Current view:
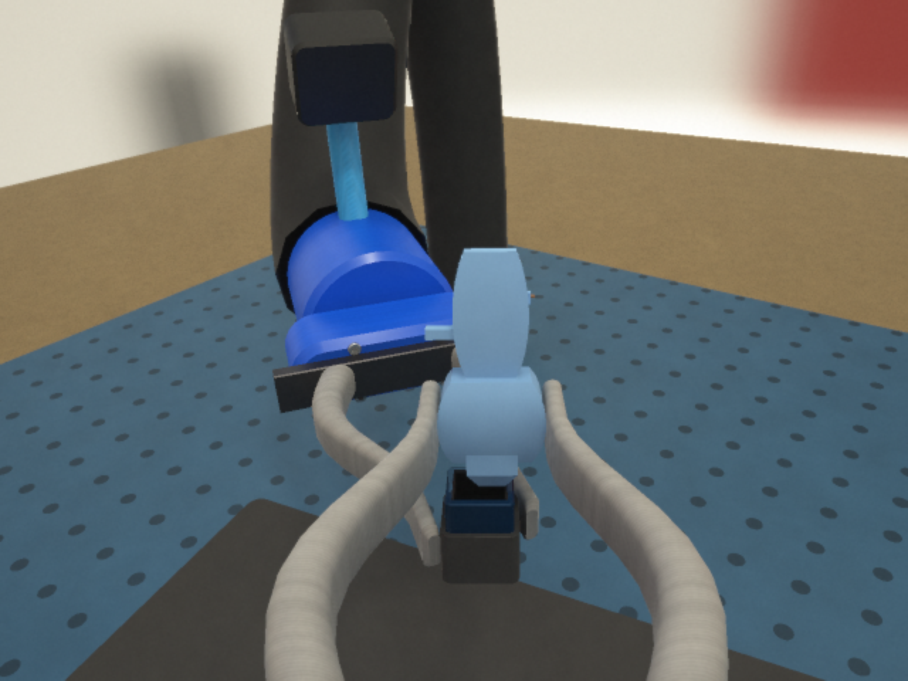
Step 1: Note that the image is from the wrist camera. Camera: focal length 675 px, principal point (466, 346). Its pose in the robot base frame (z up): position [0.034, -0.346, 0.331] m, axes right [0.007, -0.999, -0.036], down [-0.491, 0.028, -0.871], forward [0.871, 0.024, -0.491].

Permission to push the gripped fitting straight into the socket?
Not yet. Swing the gripped fitting's back end 3° toward the viewer, pivoting on its tip. Shift the gripped fitting 3.2 mm to the left. Then push it straight in.
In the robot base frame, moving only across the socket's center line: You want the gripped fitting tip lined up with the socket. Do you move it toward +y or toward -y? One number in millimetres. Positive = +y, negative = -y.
3.2
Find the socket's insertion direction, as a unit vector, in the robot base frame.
[-0.14, 0.01, -0.99]
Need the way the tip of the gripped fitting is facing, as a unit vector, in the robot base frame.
[-0.20, 0.01, -0.98]
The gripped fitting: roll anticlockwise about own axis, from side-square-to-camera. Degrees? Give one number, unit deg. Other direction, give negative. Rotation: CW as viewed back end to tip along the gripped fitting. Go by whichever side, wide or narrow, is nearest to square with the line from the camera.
0
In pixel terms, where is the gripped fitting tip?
(492, 479)
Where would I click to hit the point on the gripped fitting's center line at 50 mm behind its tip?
(490, 295)
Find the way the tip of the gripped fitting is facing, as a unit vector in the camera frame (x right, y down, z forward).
[0.02, 0.95, 0.31]
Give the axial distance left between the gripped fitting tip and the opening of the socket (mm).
1.3 mm
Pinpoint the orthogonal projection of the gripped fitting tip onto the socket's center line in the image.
(479, 480)
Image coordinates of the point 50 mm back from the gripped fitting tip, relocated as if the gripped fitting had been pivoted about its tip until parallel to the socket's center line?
(490, 299)
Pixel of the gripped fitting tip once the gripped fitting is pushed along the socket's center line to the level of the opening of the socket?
(492, 483)
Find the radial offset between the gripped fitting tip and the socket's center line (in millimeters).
3.3 mm
